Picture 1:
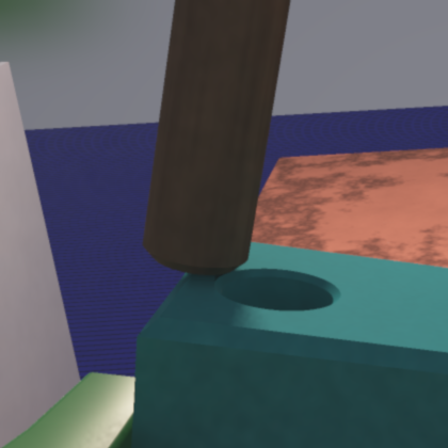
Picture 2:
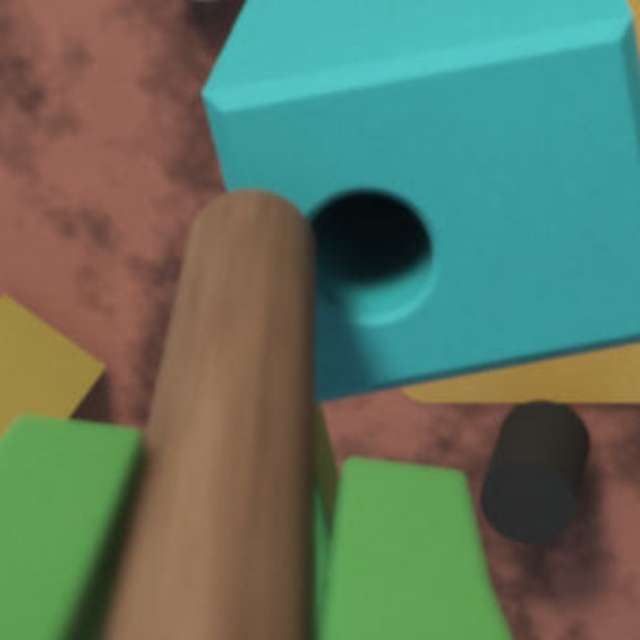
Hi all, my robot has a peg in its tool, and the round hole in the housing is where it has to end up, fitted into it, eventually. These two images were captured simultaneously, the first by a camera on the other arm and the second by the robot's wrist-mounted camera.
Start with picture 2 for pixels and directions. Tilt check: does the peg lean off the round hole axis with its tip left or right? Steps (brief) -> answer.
Tip at (252, 244)
50 mm back along its center line: (219, 551)
If it were straight, that would be at (151, 581)
The difference has a component of 61.6 px right
At about 20.85 px/mm, that's 61.6 / 20.85 = 3.0 mm
Its back end leans asin(3.0 / 50) = 3° that way, so its tip points left
Answer: left

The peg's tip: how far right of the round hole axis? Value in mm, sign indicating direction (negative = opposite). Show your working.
Tip at (252, 244), round hole at (367, 257)
Gap along the axis ≈ 0.6 mm
Pushed straight in, it lands at (252, 242)
Its miss has a component of 114.7 px left
Scale that way ≈ 13.62 px/mm
Offset = 114.7 / 13.62 = 8.4 mm
Answer: -8.4

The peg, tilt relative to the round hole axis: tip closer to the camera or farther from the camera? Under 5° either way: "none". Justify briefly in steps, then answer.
Tip at (252, 244)
50 mm back along its center line: (219, 551)
If it were straight, that would be at (151, 581)
The difference has a component of 39.5 px closer to the camera
At about 18.05 px/mm, that's 39.5 / 18.05 = 2.2 mm
Its back end leans asin(2.2 / 50) = 3° that way, so its tip points farther from the camera
Answer: none
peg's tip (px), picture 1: (194, 261)
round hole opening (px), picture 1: (278, 288)
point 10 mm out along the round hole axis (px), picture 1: (288, 179)
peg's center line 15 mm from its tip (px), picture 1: (218, 98)
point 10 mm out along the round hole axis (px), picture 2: (361, 305)
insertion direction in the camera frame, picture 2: [-0.09, -0.35, 0.93]
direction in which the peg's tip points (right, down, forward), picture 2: [-0.16, -0.32, 0.93]
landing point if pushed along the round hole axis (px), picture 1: (194, 267)
